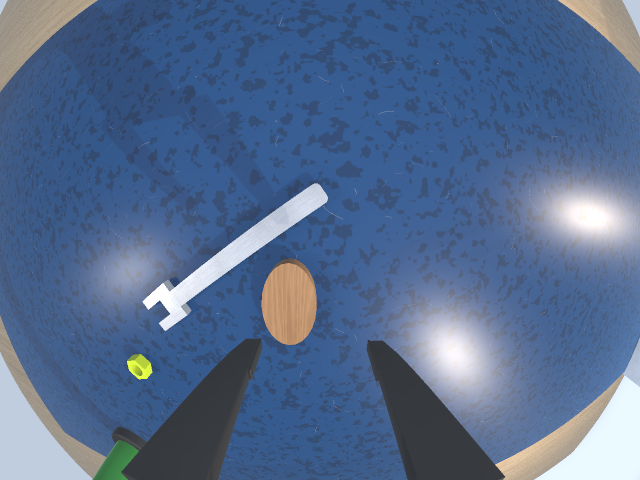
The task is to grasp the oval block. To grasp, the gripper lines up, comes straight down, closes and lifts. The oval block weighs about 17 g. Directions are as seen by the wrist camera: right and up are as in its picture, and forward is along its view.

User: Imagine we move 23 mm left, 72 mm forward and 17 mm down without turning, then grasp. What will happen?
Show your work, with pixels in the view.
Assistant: Open fingertips: (255, 326) and (322, 329)
Their height above the table: 6 mm
Way in: clear.
The fingers overlap it by 7 mm from their tips.
Width at the pads: 32 mm
Once gripped, the pads press on it about 25° from head-on.
Weight: about 17 g
Center of mass: (289, 303), 23 mm horizontally from the middle of where it's gripped
The pads can hold that.
Answer: It's held firmly, and lifts cleanly.

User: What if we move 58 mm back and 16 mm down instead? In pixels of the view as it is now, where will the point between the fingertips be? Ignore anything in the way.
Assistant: (311, 448)

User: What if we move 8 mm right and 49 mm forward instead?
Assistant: (326, 318)

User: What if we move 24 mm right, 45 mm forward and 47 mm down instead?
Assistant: (348, 376)

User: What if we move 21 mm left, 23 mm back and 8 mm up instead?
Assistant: (265, 348)

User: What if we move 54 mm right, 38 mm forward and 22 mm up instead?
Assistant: (396, 288)

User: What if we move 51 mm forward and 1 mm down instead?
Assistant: (316, 317)

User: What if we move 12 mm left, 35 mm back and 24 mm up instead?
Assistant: (278, 323)
